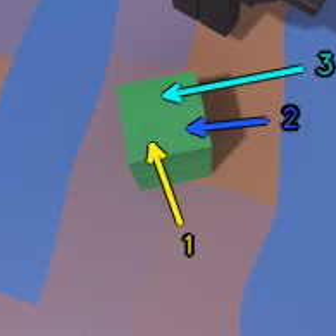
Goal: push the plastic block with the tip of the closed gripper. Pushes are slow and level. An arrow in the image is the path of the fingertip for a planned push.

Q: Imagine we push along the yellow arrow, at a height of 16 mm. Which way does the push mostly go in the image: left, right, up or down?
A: up

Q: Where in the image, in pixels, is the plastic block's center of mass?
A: (166, 133)

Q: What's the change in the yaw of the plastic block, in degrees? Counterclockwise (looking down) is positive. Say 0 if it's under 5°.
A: -45
